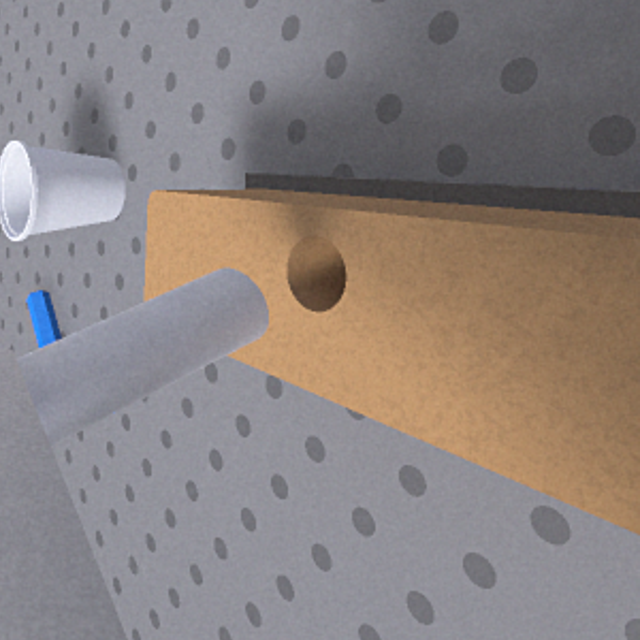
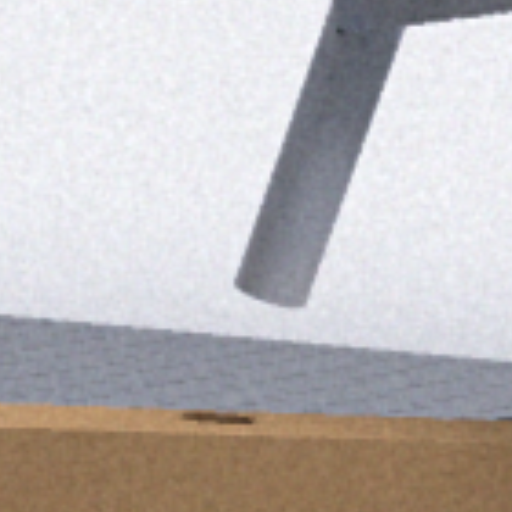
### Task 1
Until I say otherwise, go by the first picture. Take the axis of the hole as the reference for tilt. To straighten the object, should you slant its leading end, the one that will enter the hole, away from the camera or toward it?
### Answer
toward
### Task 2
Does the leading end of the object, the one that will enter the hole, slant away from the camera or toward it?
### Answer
away
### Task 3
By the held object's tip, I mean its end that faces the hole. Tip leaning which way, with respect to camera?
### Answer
Away from the camera.
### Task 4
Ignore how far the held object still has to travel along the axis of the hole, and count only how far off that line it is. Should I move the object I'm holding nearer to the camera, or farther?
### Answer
I should move it farther.
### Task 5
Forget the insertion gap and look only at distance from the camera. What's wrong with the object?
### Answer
Too close to the camera.
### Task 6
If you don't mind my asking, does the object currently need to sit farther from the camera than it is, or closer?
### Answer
farther
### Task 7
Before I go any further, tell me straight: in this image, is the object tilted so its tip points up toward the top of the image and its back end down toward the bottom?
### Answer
Yes
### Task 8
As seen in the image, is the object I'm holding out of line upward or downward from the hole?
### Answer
downward
